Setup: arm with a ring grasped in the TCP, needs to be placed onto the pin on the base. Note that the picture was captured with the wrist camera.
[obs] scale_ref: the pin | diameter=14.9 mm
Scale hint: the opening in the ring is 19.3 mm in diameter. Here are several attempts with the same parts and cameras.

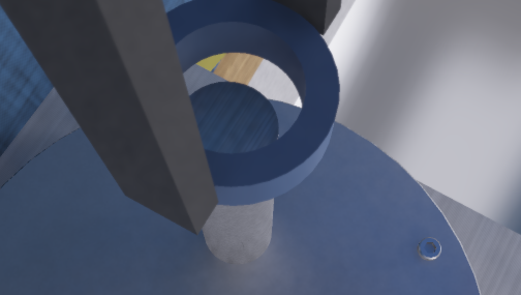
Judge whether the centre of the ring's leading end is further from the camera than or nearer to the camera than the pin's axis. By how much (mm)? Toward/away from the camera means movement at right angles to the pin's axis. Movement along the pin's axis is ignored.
Further, 1.7 mm

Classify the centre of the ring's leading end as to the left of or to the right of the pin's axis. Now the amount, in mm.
Right, 1.3 mm

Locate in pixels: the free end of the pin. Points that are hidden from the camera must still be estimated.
(226, 127)

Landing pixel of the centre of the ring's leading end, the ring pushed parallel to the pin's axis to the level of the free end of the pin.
(234, 116)

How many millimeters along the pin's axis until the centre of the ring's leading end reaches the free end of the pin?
1.3 mm

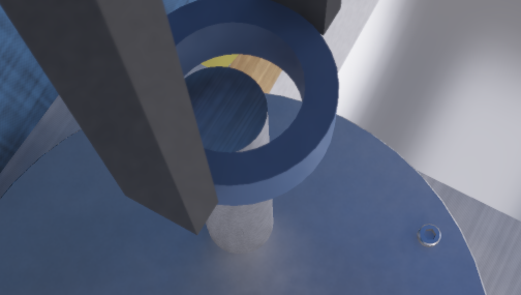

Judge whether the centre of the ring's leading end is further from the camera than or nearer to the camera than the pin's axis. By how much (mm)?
Nearer, 3.0 mm

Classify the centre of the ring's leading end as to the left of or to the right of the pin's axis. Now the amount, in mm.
Right, 2.5 mm

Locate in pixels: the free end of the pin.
(217, 109)

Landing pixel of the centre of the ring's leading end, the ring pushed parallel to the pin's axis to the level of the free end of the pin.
(237, 124)

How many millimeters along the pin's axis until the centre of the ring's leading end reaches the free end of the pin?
3.6 mm

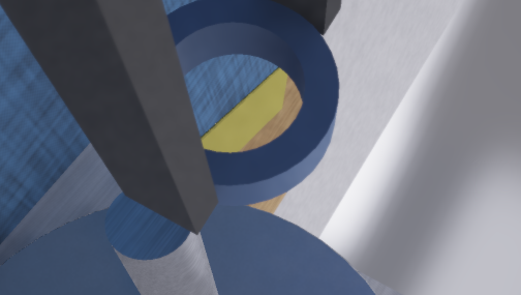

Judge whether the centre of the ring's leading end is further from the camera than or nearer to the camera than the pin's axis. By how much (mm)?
Further, 1.1 mm

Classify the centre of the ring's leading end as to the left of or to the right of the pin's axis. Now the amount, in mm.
Right, 17.1 mm

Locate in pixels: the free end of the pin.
(149, 219)

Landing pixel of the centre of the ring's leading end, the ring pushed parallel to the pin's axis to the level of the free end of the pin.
(245, 187)

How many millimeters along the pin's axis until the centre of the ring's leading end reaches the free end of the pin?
21.0 mm

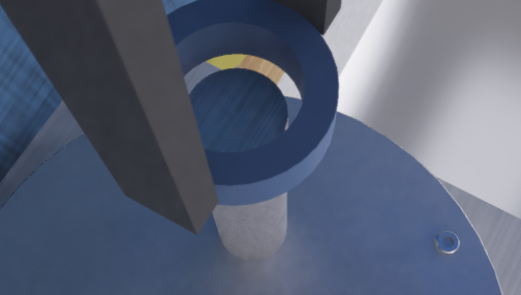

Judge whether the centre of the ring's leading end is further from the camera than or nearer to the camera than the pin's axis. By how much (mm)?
0.0 mm

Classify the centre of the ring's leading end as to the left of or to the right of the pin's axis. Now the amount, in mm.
0.0 mm

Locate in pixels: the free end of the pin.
(235, 113)

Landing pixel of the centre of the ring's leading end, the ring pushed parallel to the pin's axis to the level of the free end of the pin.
(235, 113)

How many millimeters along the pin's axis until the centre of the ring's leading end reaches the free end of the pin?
0.2 mm

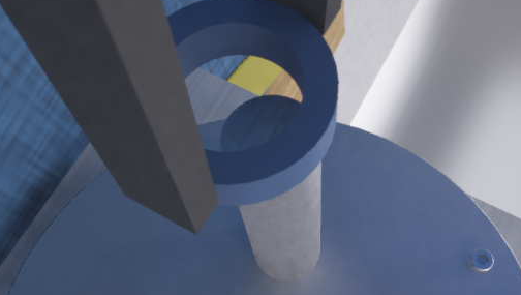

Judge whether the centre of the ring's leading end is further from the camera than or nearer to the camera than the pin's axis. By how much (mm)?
Further, 3.0 mm

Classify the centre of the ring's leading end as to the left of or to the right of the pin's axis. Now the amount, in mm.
Left, 4.1 mm

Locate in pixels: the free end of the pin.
(270, 139)

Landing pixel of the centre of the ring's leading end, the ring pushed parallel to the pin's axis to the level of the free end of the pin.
(240, 126)

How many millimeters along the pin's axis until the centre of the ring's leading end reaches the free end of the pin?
4.0 mm

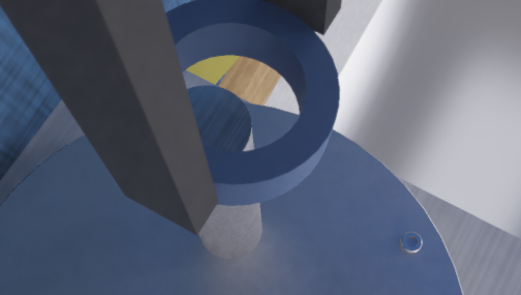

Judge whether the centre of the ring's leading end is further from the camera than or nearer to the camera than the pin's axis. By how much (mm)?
Nearer, 4.3 mm

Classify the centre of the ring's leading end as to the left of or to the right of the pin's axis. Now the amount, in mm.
Right, 4.4 mm

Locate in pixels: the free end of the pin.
(204, 126)

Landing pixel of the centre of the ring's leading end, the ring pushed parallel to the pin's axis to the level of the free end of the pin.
(237, 144)

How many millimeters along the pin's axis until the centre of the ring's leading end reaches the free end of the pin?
10.3 mm
